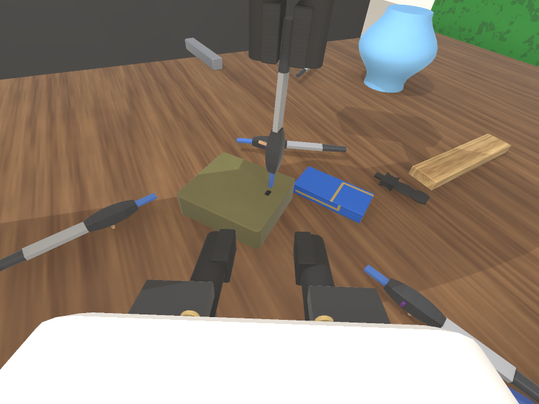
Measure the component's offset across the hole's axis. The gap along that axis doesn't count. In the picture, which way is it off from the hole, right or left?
right

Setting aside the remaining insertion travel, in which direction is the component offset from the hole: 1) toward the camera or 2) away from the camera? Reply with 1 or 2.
2

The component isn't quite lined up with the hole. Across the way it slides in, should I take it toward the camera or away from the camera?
toward

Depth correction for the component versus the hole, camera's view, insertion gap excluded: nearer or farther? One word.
nearer
